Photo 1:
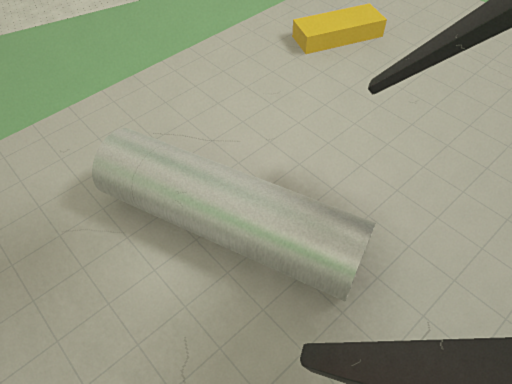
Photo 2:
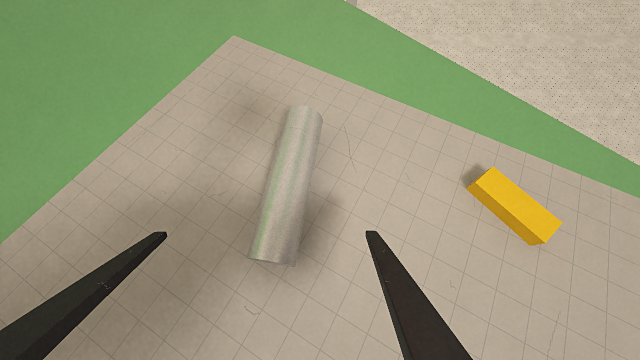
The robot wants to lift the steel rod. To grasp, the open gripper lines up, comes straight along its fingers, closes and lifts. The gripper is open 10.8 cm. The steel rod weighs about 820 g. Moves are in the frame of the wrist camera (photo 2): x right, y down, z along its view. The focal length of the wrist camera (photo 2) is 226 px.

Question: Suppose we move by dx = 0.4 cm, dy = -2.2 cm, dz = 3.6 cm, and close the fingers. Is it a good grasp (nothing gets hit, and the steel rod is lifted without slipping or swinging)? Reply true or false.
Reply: false

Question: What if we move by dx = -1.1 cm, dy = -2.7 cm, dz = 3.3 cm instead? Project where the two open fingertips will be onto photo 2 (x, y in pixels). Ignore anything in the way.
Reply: [183, 183] and [340, 183]

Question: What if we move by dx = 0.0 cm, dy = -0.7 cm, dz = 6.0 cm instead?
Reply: [216, 207] and [350, 206]
